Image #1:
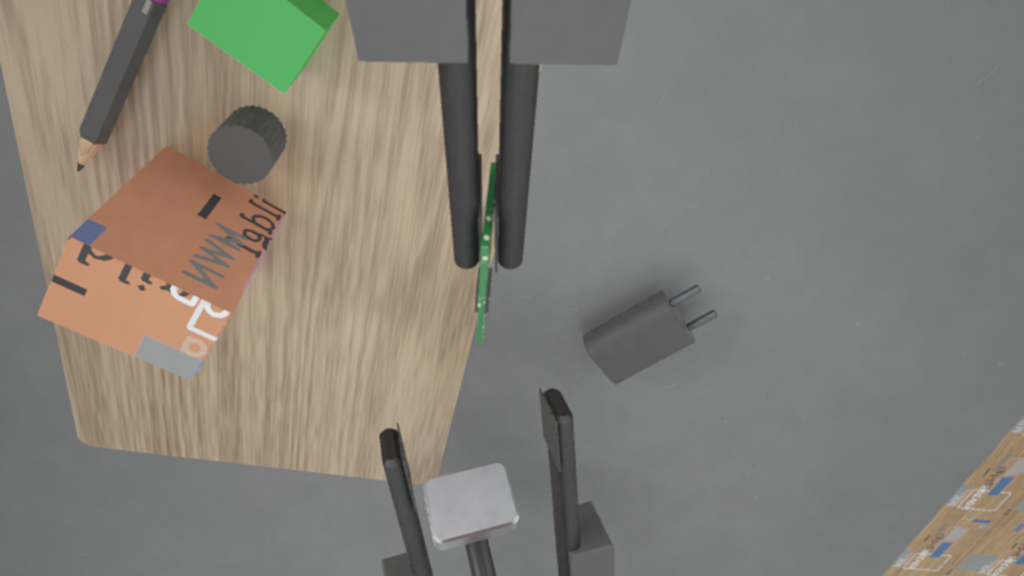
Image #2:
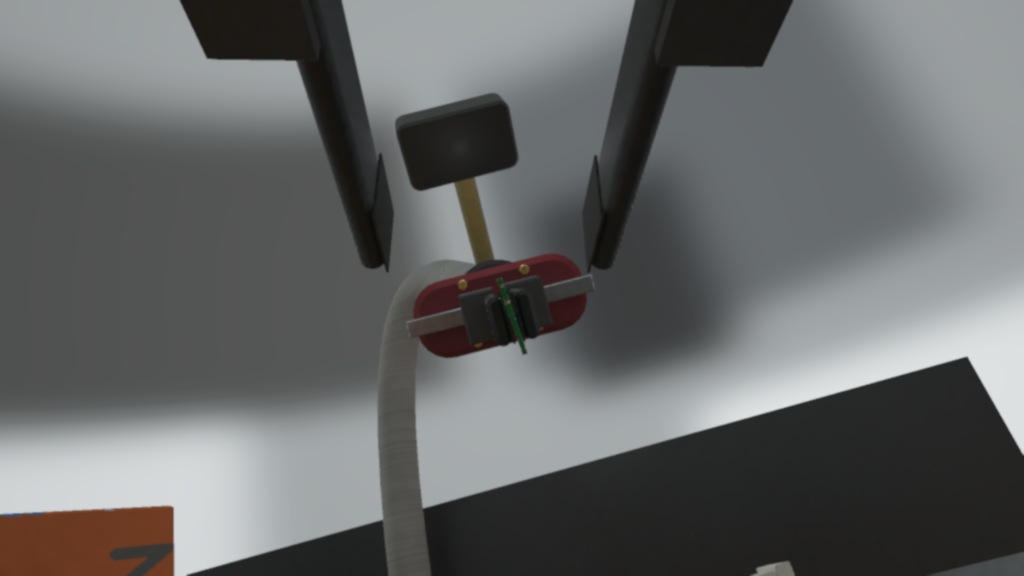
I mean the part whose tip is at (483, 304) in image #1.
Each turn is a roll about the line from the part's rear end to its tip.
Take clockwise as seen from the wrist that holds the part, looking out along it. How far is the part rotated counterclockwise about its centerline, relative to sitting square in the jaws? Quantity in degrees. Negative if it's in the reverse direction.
-5
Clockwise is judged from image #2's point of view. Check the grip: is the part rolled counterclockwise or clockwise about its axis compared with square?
counterclockwise
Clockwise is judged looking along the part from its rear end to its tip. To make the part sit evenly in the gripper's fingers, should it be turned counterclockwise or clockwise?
counterclockwise
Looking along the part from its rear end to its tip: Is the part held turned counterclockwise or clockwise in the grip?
clockwise
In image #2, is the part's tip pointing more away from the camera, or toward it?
toward
